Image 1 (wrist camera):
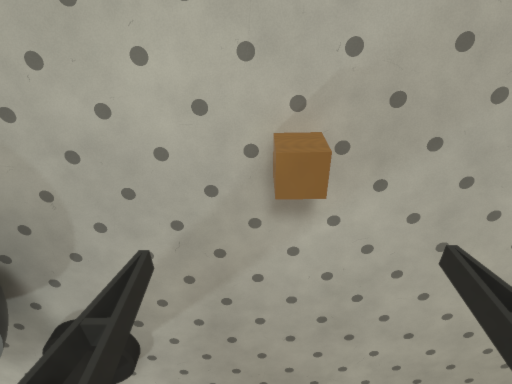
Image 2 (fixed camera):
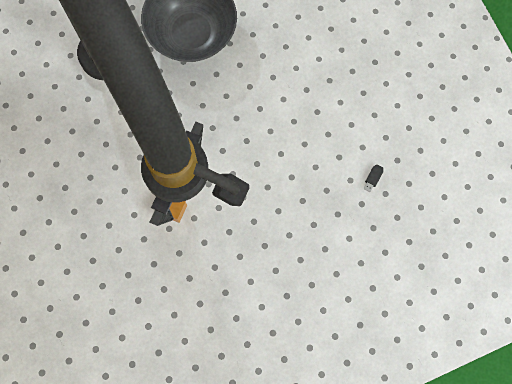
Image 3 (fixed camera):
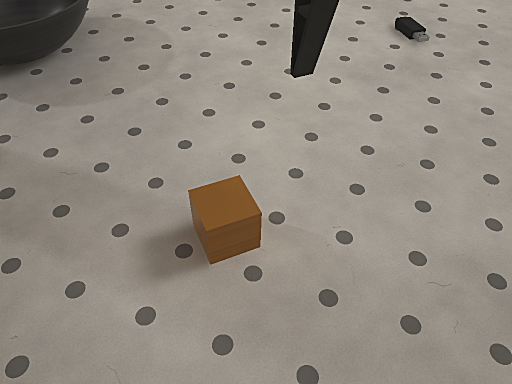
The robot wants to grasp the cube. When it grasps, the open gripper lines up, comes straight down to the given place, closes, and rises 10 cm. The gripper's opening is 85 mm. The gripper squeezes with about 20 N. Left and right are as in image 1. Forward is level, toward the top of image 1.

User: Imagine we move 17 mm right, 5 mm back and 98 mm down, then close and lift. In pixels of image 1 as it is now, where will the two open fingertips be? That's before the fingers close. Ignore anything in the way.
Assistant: [232, 145] and [378, 142]

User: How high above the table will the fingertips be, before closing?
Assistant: 21 mm

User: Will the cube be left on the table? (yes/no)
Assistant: no

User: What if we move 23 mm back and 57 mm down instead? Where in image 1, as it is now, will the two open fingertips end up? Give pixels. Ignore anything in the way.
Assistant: [194, 211] and [365, 208]

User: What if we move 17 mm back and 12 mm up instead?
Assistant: [150, 331] and [444, 327]
